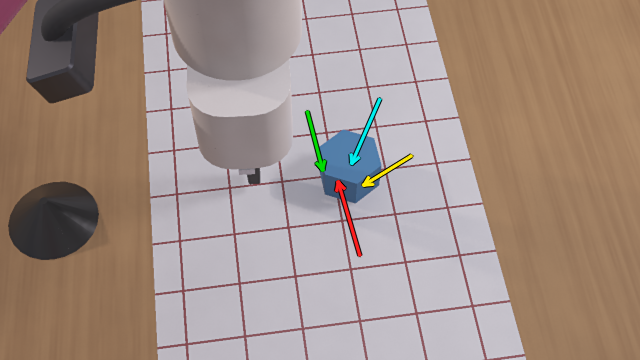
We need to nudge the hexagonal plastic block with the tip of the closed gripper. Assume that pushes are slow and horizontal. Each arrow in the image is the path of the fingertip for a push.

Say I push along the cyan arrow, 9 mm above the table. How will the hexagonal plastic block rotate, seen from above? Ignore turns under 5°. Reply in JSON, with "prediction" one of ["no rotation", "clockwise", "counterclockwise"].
{"prediction": "no rotation"}
